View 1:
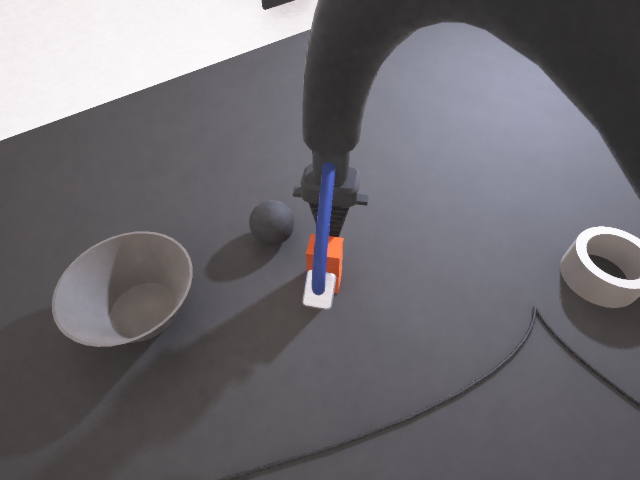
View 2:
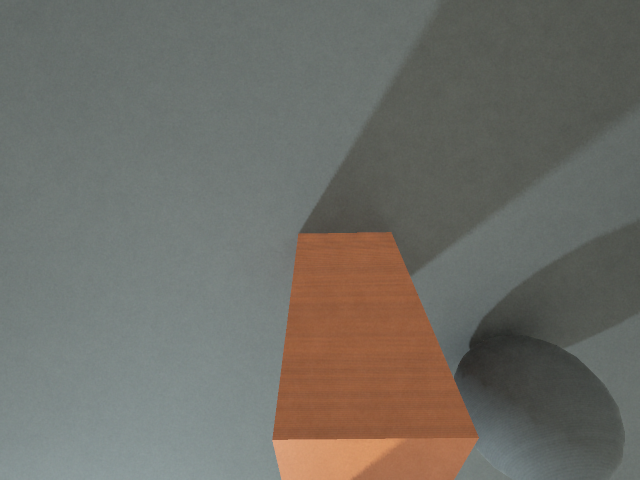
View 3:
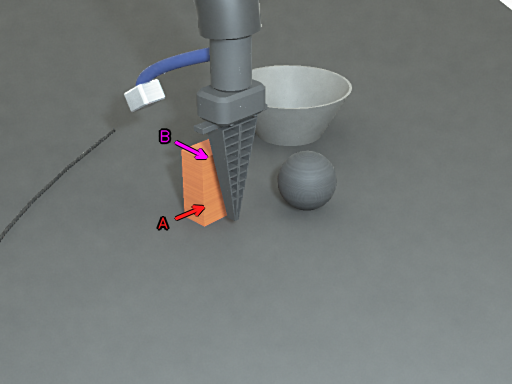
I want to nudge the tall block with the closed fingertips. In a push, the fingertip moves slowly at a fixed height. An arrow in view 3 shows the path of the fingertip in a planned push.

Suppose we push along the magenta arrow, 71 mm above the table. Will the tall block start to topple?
Yes.
